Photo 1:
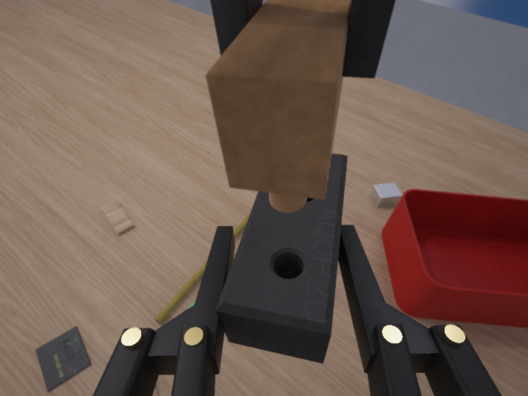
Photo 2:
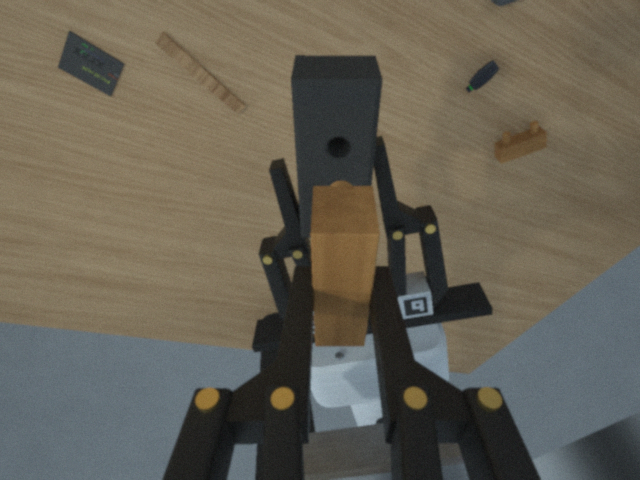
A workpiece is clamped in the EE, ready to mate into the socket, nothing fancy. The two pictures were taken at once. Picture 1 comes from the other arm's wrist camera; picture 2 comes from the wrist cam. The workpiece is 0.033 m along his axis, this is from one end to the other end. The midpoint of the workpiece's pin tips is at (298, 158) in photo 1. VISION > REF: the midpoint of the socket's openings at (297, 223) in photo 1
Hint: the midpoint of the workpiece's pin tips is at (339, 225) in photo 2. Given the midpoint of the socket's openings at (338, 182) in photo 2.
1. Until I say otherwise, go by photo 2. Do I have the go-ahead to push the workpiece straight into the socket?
Yes. It's lined up and straight, so push it straight in.

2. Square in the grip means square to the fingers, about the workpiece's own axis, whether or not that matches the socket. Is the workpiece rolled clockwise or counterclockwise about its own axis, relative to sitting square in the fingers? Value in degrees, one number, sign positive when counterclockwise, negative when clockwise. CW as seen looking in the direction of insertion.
0
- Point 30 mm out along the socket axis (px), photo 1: (299, 146)
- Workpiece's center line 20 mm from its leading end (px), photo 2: (341, 267)
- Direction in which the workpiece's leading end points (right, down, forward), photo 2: [0.00, -0.69, 0.72]
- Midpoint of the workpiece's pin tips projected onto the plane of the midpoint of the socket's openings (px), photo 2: (338, 182)
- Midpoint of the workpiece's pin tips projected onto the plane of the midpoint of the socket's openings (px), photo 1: (297, 223)

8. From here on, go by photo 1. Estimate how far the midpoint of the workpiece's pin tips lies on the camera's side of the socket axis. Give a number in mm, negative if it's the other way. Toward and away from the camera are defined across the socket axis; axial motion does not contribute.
0.0
